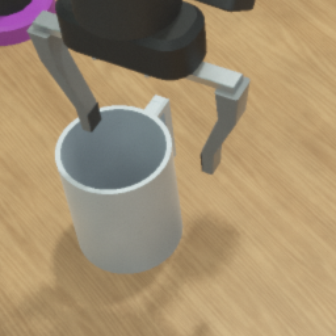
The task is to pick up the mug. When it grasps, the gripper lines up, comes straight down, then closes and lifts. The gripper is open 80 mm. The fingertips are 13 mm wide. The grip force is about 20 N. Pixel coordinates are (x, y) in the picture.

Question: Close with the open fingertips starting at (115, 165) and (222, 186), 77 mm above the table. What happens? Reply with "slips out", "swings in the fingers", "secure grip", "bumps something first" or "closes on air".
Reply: secure grip
